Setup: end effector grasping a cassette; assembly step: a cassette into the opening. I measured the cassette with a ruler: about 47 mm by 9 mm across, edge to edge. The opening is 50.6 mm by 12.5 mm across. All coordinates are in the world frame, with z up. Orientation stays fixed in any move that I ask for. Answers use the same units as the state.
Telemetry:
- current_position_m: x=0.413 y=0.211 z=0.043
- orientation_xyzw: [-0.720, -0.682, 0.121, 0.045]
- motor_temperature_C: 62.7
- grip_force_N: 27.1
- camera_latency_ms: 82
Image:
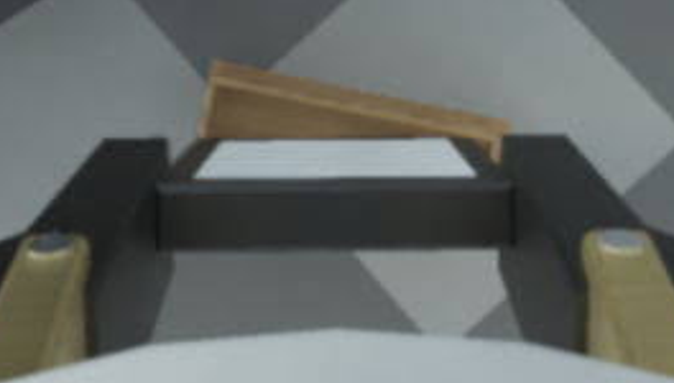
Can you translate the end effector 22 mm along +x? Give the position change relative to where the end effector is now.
x=0.022 y=0.000 z=0.000
